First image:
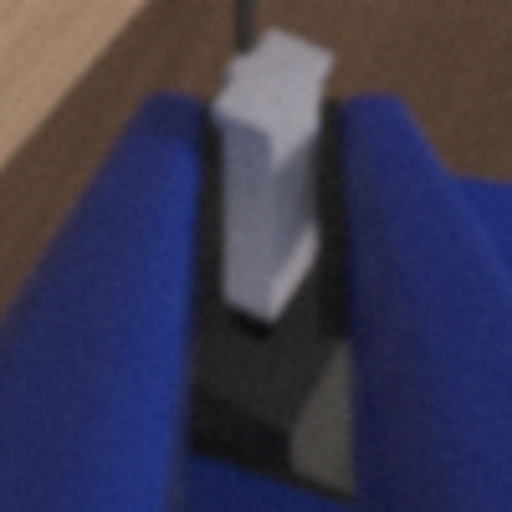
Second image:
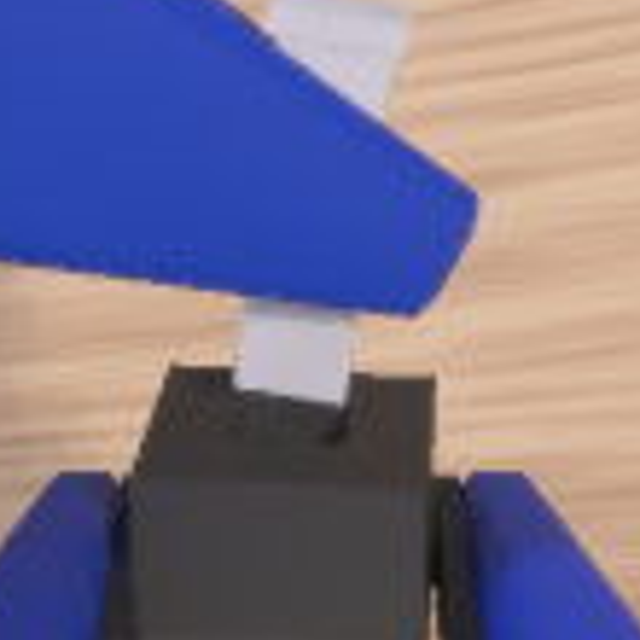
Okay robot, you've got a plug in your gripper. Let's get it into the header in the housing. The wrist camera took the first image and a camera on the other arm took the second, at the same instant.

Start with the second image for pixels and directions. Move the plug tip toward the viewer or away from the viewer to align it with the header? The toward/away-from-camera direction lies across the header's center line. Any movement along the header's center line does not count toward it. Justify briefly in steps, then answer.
The second image: tip at (291, 383), header at (289, 424)
The first image: tip at (270, 278), header at (263, 294)
Let g be the gap along the axis, d the offset away from the second image's camera, and s the offset to the right in the second image
s ≈ 0.1 mm
In the second image it looks 2.9 mm out along the axis: 0.89 g + 0.46 d = 2.9
In the first image it looks 0.8 mm across the axis (right is positive): -0.88 d + 0.47 s = 0.8
Solving: g = 3.7 mm, d = -0.9 mm
=> away
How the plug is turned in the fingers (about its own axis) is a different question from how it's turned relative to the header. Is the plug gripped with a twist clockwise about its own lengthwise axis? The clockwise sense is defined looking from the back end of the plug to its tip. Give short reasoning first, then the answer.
Across its tip, its midline runs from (236, 374) to (346, 392)
Square in the fingers, that would run from (239, 387) to (342, 379)
So it's rolled about 30° clockwise
=> yes
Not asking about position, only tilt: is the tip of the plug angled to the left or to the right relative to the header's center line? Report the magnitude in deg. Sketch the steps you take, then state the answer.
Tip at (291, 383)
20 mm back along its center line: (327, 120)
If it were straight, that would be at (291, 119)
The difference has a component of 36.5 px to the right
At about 14.6 px/mm, that's 36.5 / 14.6 = 2.5 mm
Its back end leans asin(2.5 / 20) = 7° that way, so its tip points to the left
=> left, 7 deg
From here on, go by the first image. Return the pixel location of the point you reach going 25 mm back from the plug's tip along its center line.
(271, 104)
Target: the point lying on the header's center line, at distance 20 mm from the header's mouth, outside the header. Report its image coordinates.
(254, 186)
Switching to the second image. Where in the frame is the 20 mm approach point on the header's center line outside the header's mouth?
(289, 164)
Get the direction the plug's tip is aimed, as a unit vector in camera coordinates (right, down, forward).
[-0.12, 0.95, 0.29]
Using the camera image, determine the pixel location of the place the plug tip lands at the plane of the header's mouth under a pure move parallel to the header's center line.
(291, 429)
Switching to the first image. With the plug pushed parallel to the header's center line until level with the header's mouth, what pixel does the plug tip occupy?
(271, 296)
